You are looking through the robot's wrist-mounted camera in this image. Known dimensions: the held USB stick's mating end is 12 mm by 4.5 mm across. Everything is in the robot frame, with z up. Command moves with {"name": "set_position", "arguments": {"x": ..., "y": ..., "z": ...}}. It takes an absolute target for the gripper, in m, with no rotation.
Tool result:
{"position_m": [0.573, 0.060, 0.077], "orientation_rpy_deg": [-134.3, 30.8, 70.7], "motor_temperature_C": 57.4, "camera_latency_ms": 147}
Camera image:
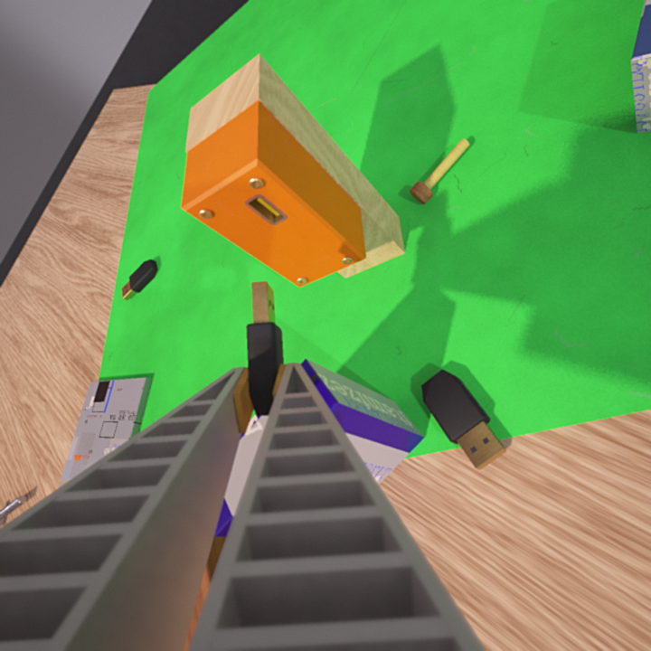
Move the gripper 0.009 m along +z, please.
{"name": "set_position", "arguments": {"x": 0.573, "y": 0.060, "z": 0.086}}
